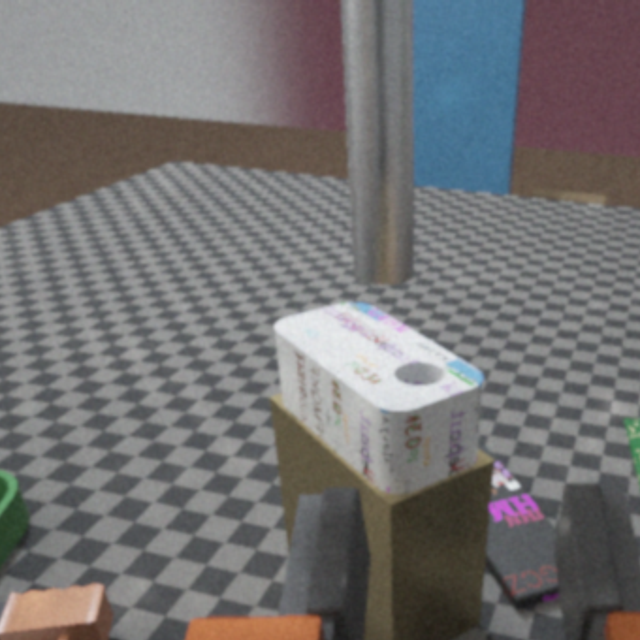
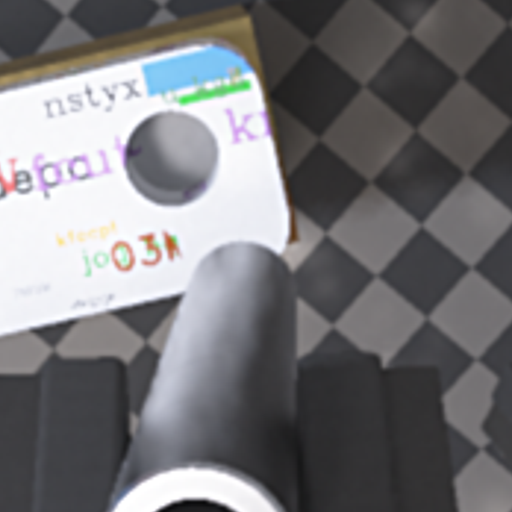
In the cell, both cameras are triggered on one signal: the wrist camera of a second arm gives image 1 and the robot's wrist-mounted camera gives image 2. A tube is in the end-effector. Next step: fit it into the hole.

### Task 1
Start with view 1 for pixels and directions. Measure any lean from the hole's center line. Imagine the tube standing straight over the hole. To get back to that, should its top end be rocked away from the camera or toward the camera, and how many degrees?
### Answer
Toward the camera, 3 degrees.

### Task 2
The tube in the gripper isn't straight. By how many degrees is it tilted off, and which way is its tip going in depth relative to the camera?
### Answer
3°, tip toward the camera

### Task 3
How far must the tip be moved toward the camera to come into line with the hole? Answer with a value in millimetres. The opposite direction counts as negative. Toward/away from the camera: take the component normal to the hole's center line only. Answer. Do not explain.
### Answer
-12

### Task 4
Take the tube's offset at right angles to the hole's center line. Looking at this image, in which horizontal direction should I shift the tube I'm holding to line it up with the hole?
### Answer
To the right.

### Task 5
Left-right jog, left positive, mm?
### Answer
-8 mm
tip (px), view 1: (383,275)
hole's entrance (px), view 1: (419,373)
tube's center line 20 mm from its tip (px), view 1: (381,169)
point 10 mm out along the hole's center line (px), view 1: (420,334)
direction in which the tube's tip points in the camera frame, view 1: [-0.02, 0.84, 0.54]
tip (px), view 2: (242,294)
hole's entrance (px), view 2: (171,158)
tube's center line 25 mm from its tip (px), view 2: (234,342)
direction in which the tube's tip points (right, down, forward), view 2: [0.08, -0.20, 0.98]
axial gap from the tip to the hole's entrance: 28 mm
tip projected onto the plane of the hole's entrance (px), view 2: (237,250)
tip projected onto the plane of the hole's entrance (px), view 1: (385,398)
